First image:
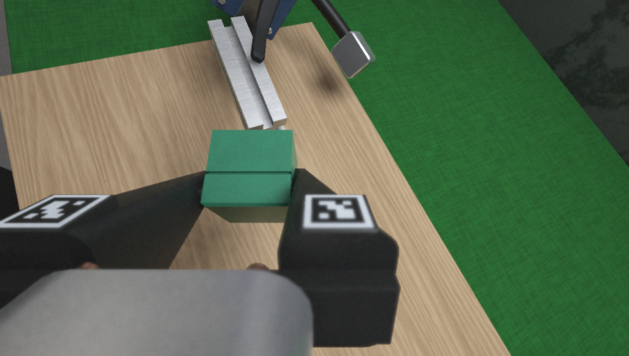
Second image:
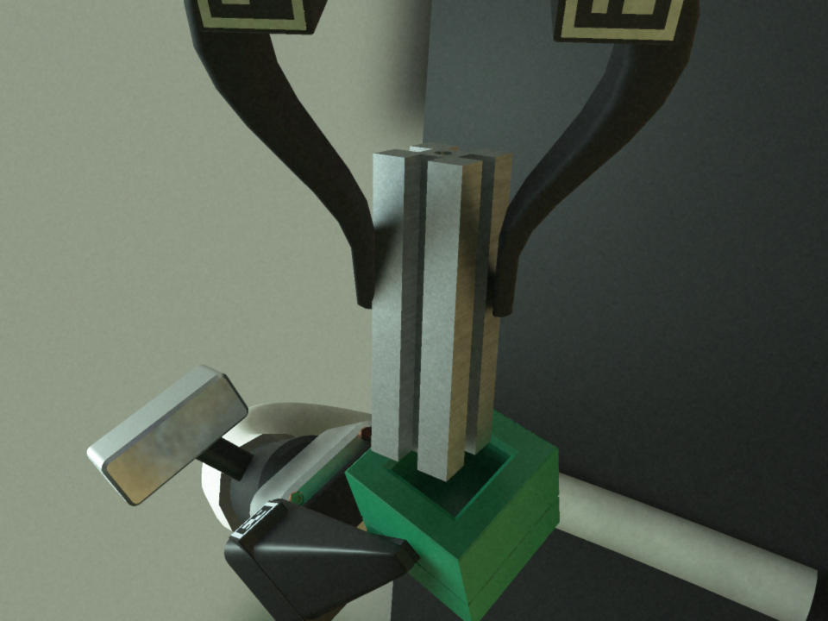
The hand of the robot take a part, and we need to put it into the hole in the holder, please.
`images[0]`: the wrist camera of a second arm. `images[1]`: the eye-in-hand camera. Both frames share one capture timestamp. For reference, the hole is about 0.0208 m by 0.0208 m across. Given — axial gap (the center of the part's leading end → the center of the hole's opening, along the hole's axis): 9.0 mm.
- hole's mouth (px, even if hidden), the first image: (260,147)
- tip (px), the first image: (267,132)
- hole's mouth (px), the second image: (449,459)
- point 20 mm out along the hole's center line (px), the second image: (439,408)
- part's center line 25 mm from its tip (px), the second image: (436,347)
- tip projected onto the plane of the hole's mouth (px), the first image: (266,146)
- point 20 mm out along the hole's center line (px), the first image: (263,115)
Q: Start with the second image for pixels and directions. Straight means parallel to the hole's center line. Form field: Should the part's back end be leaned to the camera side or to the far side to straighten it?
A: The back end should be leaned 20.7° to the camera side.
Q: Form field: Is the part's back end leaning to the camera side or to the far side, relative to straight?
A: The back end leans 20.7° to the far side.
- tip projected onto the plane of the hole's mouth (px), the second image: (436,467)
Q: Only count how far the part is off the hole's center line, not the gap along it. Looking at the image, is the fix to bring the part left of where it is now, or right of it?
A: The fix is to bring it right.
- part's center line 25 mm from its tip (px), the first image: (252,93)
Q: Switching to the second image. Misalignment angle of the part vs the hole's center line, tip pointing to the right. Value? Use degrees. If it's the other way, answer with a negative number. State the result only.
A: -12.7
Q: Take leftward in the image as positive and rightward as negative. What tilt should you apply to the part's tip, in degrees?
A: -12.7°
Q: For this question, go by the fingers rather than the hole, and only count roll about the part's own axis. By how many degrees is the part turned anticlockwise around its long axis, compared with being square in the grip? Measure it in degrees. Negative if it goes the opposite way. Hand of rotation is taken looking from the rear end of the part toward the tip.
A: -28.3
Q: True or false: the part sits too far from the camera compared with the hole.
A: False
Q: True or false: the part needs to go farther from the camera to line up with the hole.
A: True
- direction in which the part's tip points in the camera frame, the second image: [-0.03, 0.93, 0.36]
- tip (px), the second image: (432,445)
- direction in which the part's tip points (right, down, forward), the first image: [0.39, 0.90, -0.20]
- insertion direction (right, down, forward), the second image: [0.15, 0.72, 0.67]
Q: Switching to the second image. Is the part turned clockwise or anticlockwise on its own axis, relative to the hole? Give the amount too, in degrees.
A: anticlockwise, 10.6°
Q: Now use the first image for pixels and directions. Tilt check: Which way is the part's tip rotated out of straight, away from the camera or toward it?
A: The tip is rotated 3.0° away from the camera.
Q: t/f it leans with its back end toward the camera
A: true
